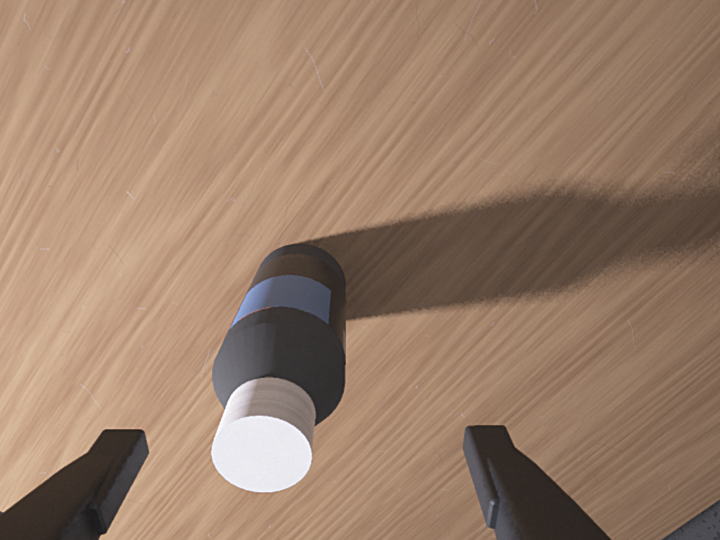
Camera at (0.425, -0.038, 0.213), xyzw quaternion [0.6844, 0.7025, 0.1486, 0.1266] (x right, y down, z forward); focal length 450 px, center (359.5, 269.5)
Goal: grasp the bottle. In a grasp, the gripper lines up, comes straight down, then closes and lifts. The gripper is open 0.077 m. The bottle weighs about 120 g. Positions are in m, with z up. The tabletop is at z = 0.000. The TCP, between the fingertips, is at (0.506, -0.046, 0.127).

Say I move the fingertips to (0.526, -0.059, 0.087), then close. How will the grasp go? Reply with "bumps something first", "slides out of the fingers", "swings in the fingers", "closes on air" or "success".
success

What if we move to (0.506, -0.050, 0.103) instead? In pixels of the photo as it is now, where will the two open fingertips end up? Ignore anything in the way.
(167, 381) and (431, 379)

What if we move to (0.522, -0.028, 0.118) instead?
(235, 464) and (512, 460)
